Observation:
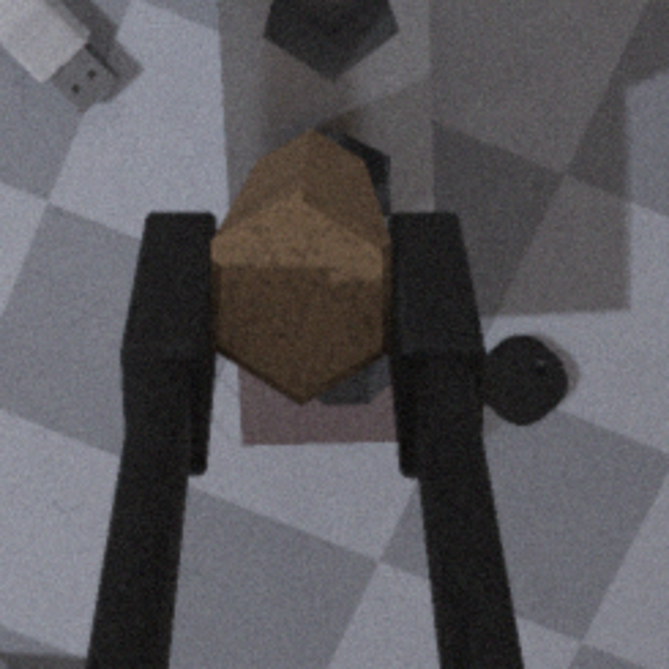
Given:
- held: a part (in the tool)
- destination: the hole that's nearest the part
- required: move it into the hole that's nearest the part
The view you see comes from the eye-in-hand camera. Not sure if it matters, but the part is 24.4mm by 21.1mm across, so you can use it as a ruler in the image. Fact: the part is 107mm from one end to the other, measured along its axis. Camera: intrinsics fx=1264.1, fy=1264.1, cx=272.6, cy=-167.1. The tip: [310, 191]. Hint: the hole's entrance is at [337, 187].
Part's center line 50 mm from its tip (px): [307, 227]
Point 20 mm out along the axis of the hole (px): [340, 231]
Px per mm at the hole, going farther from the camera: 4.7
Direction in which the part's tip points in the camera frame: [0.04, 0.16, 0.99]
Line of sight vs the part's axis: 6°
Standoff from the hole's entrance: 6.3 mm
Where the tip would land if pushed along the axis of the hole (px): [310, 178]
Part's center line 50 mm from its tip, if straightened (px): [311, 323]
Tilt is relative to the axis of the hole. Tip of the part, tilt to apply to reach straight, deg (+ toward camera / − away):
18°
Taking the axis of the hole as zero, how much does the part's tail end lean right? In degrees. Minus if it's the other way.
0
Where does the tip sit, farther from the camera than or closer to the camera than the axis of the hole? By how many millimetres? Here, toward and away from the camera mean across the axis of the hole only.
Closer, 2.1 mm
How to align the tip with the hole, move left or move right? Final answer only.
Right
